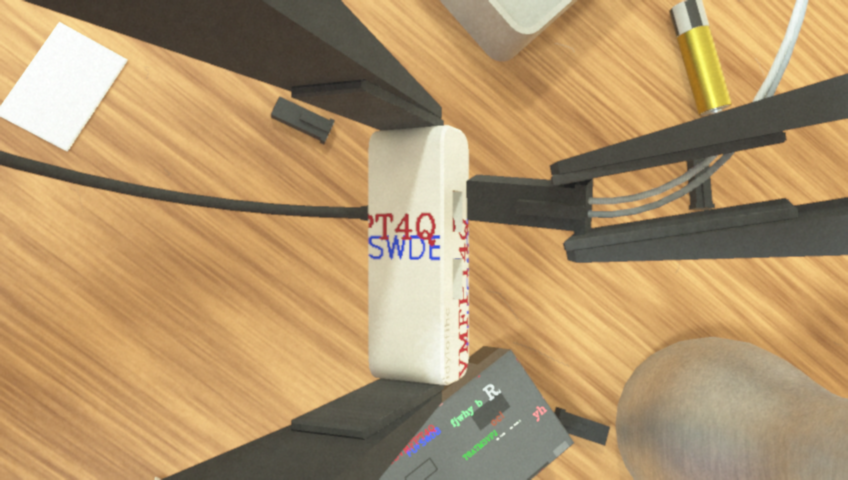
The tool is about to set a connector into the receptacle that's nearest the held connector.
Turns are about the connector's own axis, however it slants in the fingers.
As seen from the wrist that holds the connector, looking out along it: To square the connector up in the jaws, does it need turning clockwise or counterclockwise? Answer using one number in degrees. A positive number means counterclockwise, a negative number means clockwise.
-8
